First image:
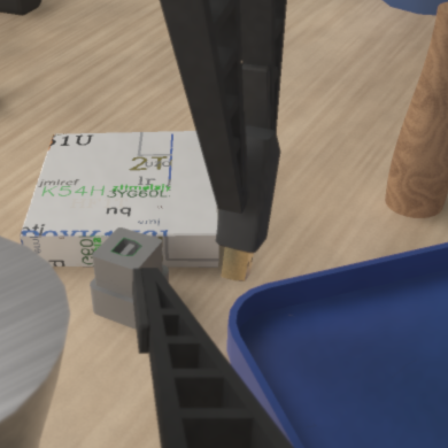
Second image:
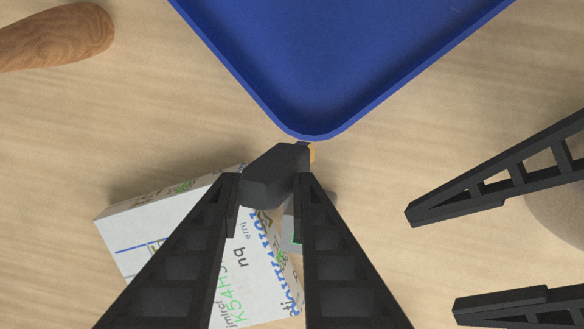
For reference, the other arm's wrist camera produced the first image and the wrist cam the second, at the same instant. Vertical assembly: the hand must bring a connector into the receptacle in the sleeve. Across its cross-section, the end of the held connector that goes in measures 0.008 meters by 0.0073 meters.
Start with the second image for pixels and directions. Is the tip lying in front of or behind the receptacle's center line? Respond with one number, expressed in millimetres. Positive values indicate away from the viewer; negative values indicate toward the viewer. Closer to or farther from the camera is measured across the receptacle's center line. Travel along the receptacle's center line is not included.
-36.8

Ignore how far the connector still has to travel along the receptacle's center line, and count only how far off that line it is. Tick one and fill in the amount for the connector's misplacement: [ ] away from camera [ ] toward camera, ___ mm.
Toward camera, 36.8 mm

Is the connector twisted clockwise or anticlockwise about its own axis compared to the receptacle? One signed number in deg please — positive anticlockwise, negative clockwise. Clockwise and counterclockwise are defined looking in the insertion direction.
4

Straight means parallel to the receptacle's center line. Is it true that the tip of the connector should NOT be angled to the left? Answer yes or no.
no

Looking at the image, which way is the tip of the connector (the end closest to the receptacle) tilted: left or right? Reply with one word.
right
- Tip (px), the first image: [236, 274]
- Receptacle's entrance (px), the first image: [127, 247]
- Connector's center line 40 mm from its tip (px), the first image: [253, 154]
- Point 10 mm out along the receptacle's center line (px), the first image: [125, 223]
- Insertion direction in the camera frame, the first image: [0.09, 0.78, 0.61]
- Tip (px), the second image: [304, 150]
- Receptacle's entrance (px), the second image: [302, 236]
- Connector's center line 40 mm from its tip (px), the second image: [261, 187]
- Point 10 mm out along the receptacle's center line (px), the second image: [298, 248]
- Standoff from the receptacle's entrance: 0.9 mm
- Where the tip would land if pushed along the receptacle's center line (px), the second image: [305, 149]
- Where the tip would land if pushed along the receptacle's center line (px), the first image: [236, 277]

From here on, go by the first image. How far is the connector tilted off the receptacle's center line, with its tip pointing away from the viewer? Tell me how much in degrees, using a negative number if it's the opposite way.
-10

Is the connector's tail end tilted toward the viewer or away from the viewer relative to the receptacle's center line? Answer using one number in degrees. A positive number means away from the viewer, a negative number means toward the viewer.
10
